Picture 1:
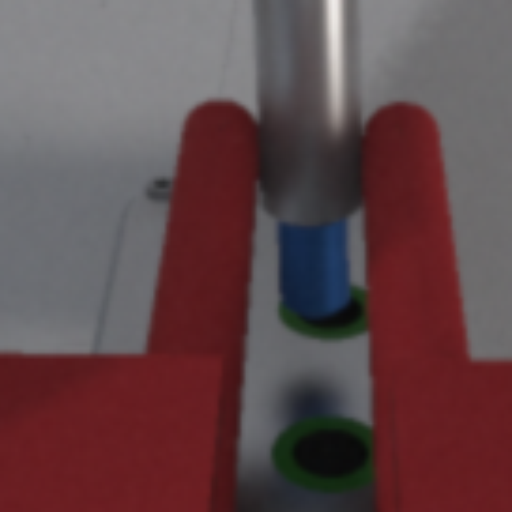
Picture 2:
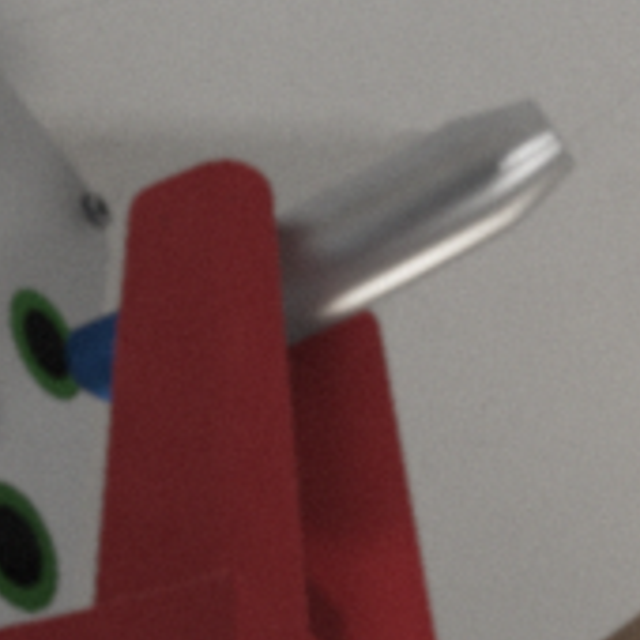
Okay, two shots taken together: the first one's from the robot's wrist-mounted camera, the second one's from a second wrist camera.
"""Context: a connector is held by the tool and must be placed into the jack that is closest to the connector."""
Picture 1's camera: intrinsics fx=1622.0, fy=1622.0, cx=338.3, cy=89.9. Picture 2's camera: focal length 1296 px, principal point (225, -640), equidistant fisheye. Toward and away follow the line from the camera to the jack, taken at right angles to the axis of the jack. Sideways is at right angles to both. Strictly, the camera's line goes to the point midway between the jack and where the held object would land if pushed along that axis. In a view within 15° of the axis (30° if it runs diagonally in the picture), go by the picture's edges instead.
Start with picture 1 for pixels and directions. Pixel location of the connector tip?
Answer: (314, 304)
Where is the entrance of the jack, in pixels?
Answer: (329, 310)
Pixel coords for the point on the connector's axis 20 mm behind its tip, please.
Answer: (310, 154)
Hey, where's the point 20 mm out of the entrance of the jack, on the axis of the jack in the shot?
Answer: (332, 170)
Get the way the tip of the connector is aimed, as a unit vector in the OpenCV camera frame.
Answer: [0.02, 0.91, 0.41]
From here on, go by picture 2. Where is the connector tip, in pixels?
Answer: (82, 369)
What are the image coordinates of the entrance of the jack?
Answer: (46, 344)
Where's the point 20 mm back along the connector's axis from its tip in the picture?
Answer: (267, 287)
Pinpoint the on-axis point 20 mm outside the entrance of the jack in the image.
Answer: (220, 280)
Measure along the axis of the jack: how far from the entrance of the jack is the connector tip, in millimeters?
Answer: 6.3 mm
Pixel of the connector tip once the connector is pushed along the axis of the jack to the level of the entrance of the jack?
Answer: (26, 387)
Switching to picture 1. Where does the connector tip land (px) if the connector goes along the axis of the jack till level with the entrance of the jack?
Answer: (314, 348)
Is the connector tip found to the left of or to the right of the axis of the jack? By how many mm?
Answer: 1.8 mm left
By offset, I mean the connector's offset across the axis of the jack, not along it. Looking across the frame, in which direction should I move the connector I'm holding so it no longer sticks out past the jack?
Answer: To the right.
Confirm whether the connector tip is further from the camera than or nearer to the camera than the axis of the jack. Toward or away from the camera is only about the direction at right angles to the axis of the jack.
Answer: Nearer
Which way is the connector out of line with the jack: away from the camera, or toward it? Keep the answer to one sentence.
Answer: It is out of line toward the camera.
